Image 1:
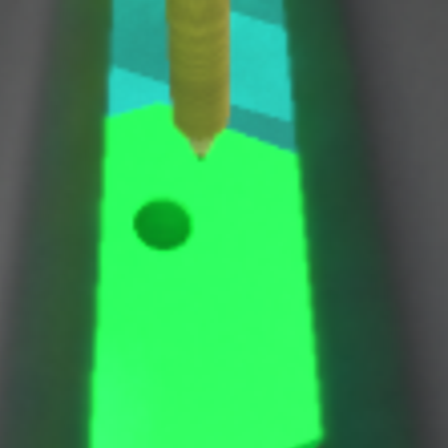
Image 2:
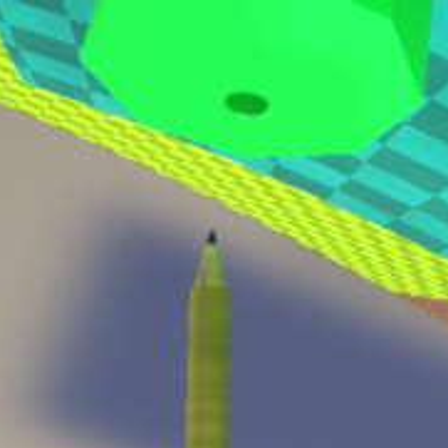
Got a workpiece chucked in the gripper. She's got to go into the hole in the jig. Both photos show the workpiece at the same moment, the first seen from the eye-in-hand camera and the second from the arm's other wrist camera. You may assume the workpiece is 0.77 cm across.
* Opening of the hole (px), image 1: [162, 223]
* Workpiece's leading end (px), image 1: [201, 158]
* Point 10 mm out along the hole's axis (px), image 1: [170, 197]
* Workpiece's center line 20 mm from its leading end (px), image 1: [199, 89]
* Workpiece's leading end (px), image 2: [212, 230]
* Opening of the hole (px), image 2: [247, 105]
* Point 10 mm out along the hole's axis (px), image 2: [239, 144]
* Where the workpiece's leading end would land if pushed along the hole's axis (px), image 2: [240, 92]
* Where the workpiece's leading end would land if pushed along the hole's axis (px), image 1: [171, 249]
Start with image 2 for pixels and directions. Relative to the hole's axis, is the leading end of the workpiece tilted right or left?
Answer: Left
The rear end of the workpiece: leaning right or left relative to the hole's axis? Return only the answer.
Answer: Right
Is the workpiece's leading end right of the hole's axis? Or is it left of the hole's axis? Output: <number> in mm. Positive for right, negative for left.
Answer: -1.9
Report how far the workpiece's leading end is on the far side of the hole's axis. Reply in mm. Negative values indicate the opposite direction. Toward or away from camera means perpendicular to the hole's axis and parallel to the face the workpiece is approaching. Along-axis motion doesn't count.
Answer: -4.5
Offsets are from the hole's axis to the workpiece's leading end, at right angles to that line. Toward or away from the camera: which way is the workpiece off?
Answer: Toward the camera
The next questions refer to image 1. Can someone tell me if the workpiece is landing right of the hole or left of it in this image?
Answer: It's landing right of it.
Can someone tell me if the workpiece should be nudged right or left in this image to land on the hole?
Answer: It should be nudged left.
